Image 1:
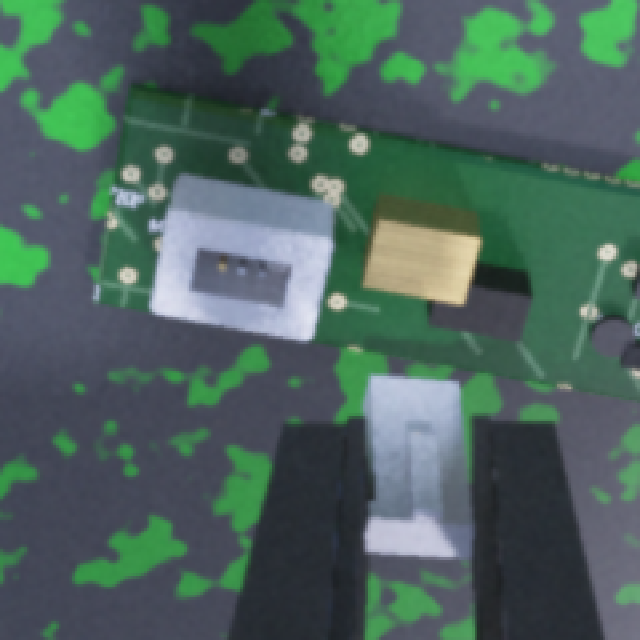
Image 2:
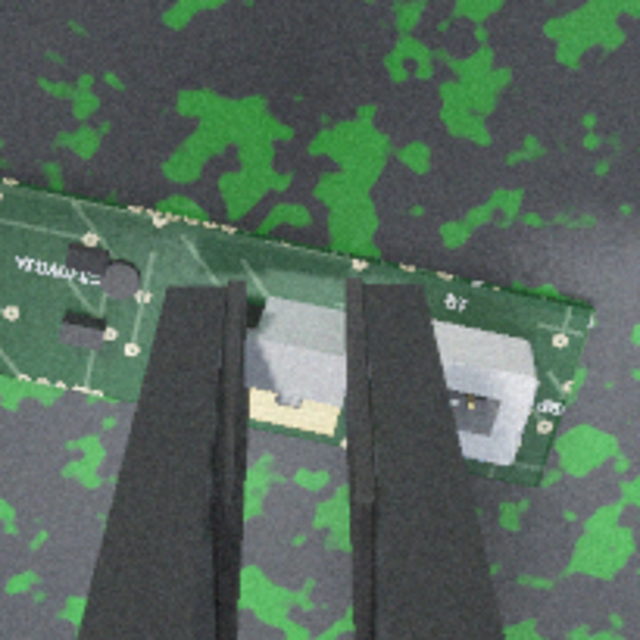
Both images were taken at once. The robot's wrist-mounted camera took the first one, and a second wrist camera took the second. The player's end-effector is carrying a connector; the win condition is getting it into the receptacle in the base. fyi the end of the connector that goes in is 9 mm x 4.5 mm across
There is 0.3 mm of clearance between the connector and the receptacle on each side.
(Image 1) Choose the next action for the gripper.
Swing the connector's rear end 3° left and 15° toward the camera, pivoting on its tip. Roll it 3° clockwise, as seen from its rear end. Shift the connector 17.6 mm left and 10.8 mm toward the camera. Then guide it straight in.
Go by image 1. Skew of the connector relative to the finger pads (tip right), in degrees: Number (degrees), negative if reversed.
-3
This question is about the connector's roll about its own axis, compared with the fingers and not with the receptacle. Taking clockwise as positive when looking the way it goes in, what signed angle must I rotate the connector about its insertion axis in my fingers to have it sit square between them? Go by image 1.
-11°
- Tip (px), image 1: x=410, y=391
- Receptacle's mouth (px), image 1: x=240, y=278
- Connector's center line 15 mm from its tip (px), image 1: x=419, y=511
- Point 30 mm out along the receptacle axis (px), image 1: x=213, y=454
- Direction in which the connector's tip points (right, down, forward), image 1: [-0.05, -0.65, 0.75]
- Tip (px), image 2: x=305, y=323
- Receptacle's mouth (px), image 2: x=454, y=409
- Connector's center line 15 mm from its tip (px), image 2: x=296, y=362
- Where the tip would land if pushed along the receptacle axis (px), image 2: x=306, y=313
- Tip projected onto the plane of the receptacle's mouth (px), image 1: x=410, y=379
